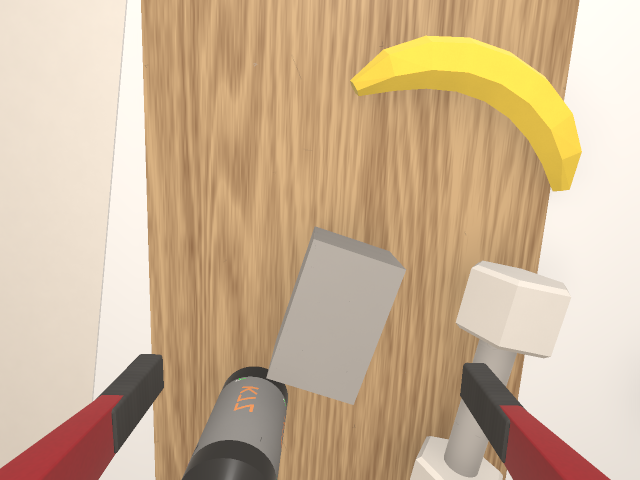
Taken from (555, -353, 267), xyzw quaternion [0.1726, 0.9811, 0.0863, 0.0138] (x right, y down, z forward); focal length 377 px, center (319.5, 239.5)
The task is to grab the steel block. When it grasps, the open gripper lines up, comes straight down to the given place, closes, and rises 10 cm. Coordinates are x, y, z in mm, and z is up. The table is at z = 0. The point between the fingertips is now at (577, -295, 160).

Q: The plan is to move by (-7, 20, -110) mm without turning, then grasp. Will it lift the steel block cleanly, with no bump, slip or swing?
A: No

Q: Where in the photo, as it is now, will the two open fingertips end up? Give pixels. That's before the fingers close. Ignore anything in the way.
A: (261, 302) and (413, 306)
